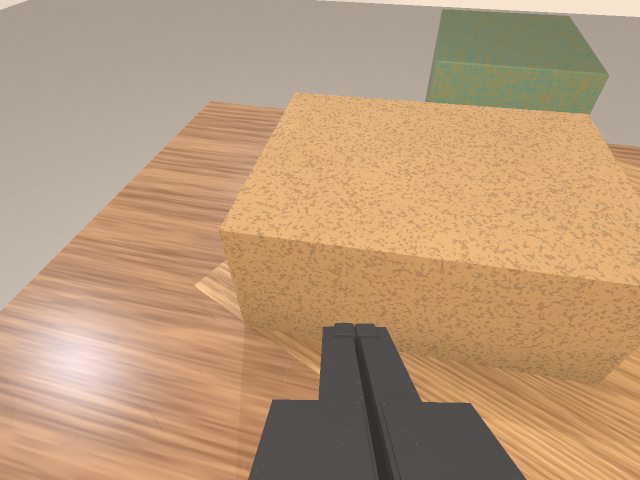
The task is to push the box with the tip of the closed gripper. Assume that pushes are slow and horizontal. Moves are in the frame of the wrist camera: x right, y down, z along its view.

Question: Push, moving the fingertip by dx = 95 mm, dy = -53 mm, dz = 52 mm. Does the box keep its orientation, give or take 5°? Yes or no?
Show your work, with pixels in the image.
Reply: The push goes from (354, 345) to (523, 219).
In the image, it goes mostly right.
The center of mass is at (422, 216). Projected to the push's height, it's at (431, 177).
The push's line passes below the center of mass.
Pushing right, below the center of mass, turns it counterclockwise.
Answer: No

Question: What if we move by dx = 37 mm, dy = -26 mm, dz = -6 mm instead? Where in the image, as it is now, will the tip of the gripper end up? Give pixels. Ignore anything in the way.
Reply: (449, 281)

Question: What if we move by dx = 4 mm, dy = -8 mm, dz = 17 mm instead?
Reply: (359, 316)

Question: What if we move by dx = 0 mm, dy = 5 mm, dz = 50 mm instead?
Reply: (345, 328)

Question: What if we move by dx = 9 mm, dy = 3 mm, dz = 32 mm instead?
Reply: (367, 334)

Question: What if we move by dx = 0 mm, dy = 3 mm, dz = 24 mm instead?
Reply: (349, 338)

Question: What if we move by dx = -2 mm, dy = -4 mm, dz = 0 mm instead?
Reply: (349, 336)
